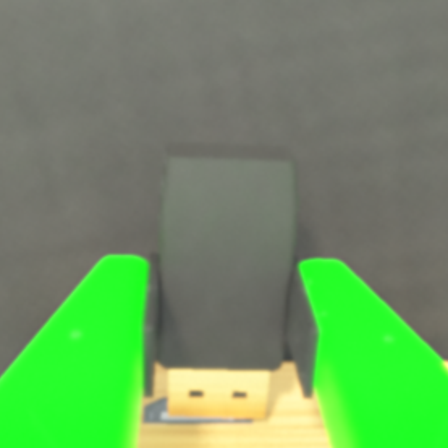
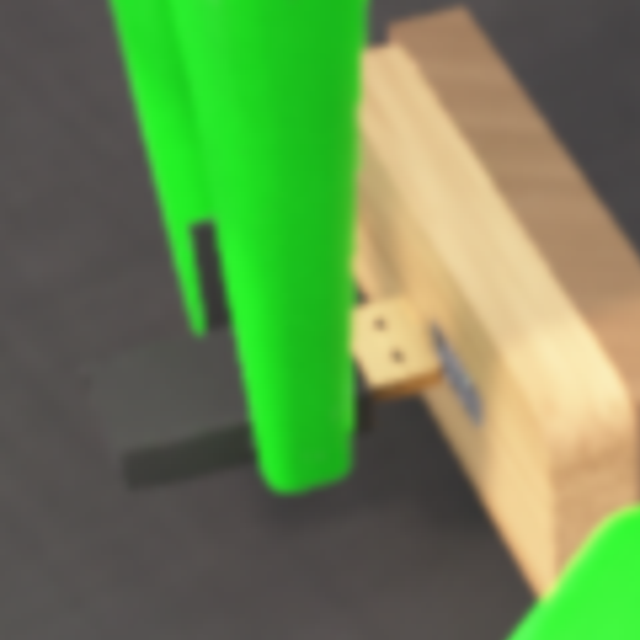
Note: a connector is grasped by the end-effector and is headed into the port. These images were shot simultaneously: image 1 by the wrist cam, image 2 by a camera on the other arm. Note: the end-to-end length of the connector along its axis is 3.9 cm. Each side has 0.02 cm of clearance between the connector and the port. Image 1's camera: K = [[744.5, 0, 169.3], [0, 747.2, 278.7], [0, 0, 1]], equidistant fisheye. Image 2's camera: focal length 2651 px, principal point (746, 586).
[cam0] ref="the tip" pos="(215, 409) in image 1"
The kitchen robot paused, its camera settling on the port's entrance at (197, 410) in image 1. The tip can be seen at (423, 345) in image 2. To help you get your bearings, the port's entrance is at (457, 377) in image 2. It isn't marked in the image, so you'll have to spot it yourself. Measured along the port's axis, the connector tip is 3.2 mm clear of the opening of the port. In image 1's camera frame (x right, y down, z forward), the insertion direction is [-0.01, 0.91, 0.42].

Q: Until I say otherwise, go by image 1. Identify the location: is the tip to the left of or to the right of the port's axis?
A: Right
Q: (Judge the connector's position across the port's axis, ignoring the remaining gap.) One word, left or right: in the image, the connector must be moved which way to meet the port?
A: left
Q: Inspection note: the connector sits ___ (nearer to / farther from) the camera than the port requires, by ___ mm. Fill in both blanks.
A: Nearer to, 4 mm
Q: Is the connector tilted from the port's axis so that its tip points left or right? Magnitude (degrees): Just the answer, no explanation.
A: Left, 1°
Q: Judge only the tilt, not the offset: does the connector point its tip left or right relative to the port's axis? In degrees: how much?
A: Left, 1°
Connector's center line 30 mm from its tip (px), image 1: (227, 218)
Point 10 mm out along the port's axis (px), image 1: (199, 355)
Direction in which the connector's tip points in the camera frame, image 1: [-0.02, 0.90, 0.43]
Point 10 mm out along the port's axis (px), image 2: (379, 399)
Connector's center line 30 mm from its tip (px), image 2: (179, 409)
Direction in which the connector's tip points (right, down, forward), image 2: [0.91, -0.28, 0.31]
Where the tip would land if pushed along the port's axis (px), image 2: (448, 338)
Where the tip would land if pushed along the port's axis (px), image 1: (214, 426)
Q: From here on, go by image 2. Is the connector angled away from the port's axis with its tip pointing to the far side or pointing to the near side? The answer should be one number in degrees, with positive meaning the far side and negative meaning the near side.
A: 0
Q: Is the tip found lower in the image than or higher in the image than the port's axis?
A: Higher
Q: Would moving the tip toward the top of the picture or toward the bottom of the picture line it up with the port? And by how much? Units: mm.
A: Down, 5 mm
